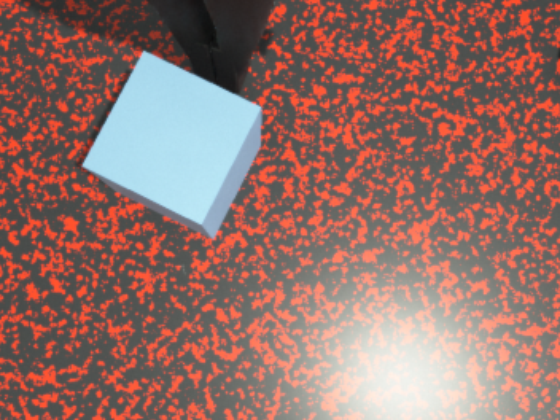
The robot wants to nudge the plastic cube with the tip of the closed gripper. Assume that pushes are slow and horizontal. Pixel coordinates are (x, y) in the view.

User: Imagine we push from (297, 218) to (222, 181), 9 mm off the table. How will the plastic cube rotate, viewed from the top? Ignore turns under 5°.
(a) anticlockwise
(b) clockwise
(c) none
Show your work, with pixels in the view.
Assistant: In the view, it goes mostly left.
The center of mass is at (181, 154). Projected to the push's height, it's at (186, 162).
The push's line passes through the center of mass.
Pushing left, through the center of mass, slides it with almost no turn.
Answer: c
